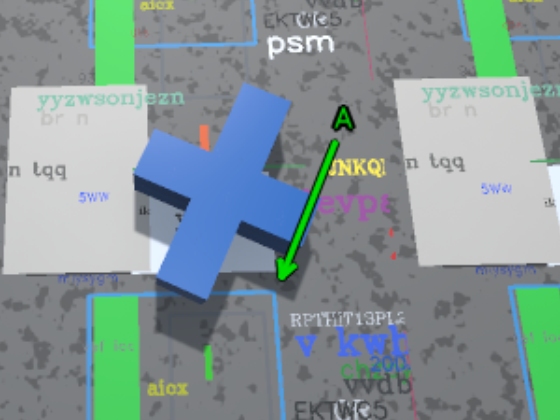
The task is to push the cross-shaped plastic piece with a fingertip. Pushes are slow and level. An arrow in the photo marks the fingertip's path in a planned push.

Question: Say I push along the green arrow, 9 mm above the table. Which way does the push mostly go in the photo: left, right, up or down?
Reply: down

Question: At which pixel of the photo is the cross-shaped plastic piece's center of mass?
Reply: (222, 193)

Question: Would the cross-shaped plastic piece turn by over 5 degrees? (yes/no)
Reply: yes
